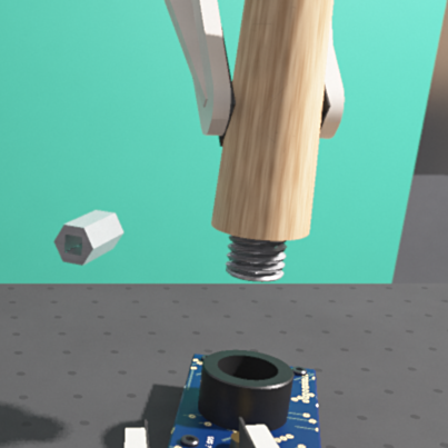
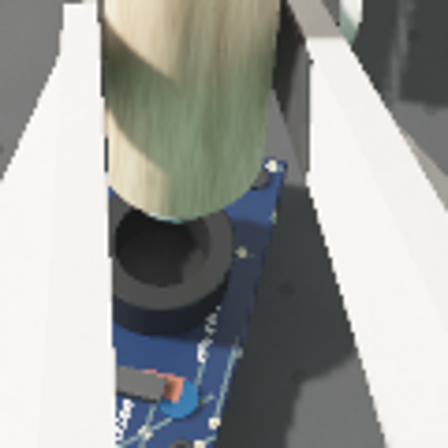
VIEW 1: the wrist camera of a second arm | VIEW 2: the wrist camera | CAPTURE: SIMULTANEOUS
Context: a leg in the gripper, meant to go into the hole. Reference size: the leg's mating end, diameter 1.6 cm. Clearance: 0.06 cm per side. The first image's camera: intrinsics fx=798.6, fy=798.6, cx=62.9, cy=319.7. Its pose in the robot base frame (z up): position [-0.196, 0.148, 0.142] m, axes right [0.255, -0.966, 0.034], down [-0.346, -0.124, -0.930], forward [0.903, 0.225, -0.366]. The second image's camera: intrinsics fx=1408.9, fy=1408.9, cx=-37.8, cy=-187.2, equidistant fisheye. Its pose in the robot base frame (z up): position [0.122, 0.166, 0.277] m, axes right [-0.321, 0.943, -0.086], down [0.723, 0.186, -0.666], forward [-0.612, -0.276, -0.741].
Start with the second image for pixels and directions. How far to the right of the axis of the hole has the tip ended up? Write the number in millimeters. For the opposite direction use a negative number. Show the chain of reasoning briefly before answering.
Tip at (176, 180), hole at (162, 242)
Gap along the axis ≈ 27.7 mm
Pushed straight in, it lands at (169, 250)
Its miss has a component of 8.3 px to the right
Scale that way ≈ 5.68 px/mm
Offset = 8.3 / 5.68 = 1.5 mm
Answer: 1.5
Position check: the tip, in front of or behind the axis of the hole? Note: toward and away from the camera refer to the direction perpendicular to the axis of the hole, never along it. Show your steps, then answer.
The second image: tip at (176, 180), hole at (162, 242)
The first image: tip at (253, 273), hole at (247, 367)
Let g be the gap along the axis, d the offset away from the second image's camera, and s the offset to the right in the second image
s ≈ 1.5 mm
In the second image it looks 10.0 mm out along the axis: 0.41 g + 0.91 d - 0.01 s = 10.0
In the first image it looks 25.9 mm out along the axis: 0.92 g - 0.4 d - 0.07 s = 25.9
Solving: g = 27.6 mm, d = -1.4 mm
Answer: In front
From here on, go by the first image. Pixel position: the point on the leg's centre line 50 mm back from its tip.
(277, 85)
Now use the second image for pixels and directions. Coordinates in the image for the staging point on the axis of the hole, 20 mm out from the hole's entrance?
(166, 192)
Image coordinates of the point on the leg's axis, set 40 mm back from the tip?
(188, 46)
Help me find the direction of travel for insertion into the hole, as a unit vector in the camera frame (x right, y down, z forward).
[0.09, 0.67, 0.74]
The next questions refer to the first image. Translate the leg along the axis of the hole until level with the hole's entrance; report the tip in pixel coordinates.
(241, 364)
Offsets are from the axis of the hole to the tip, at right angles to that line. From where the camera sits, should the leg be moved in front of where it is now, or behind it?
in front
